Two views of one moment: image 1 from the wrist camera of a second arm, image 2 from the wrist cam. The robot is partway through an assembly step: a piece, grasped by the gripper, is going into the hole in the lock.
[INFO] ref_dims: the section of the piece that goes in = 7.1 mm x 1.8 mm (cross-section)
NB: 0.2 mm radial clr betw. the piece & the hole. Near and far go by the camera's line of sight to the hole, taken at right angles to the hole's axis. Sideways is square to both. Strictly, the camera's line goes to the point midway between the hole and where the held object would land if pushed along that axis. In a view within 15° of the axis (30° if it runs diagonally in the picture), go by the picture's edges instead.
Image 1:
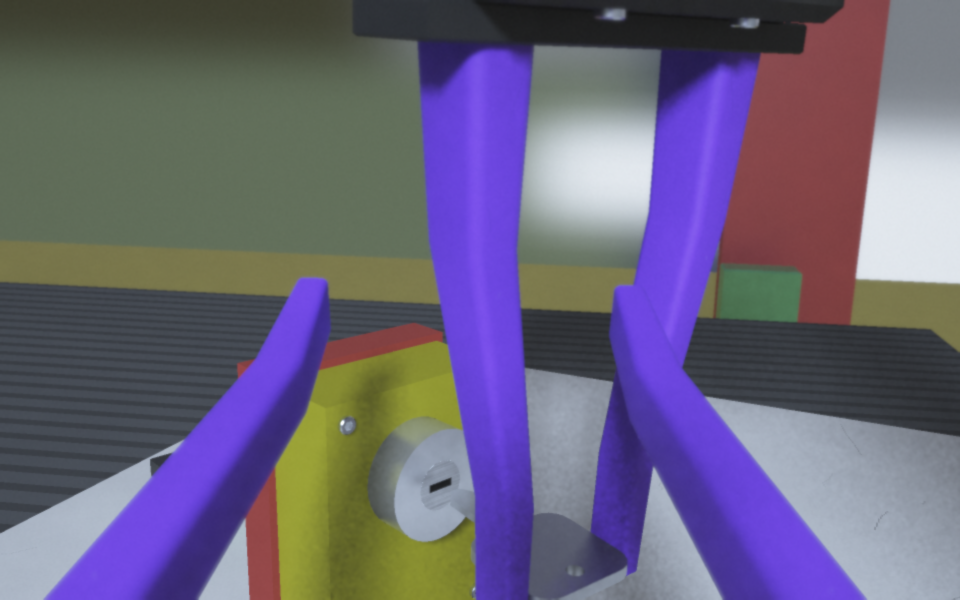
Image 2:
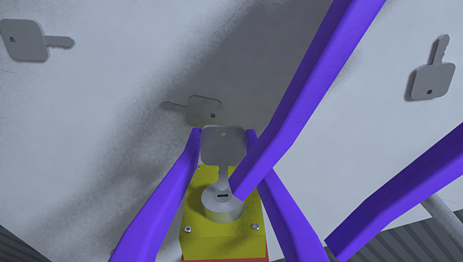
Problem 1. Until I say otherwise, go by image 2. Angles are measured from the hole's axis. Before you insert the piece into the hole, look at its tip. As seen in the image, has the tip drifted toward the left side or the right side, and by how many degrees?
The left side, 6 degrees
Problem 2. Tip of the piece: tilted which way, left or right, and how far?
6° to the left
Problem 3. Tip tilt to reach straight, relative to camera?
3° away from the camera.
